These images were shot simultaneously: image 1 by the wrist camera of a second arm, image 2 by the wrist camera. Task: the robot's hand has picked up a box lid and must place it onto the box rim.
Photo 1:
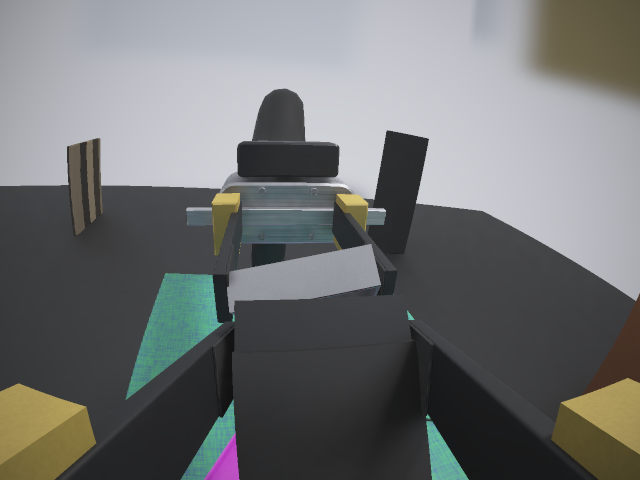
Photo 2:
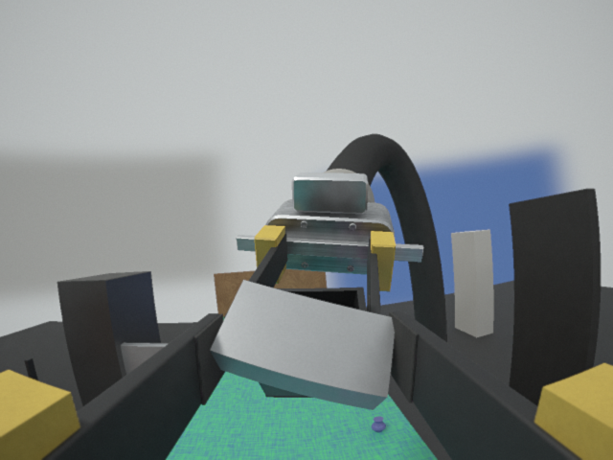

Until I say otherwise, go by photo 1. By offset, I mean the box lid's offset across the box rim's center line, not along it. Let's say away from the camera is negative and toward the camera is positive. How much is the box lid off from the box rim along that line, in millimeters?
-19.9 mm
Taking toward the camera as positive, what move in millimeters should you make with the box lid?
19.9 mm
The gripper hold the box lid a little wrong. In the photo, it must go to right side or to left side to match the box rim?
Right side
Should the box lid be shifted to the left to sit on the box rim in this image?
No
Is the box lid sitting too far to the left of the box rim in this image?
Yes
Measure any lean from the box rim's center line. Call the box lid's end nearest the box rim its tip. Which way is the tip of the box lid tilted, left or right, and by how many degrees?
Right, 5 degrees
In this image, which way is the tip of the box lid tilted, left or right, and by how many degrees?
Right, 5 degrees
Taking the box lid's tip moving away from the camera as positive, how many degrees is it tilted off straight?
5°
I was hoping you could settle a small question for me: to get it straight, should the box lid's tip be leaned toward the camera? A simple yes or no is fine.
Yes
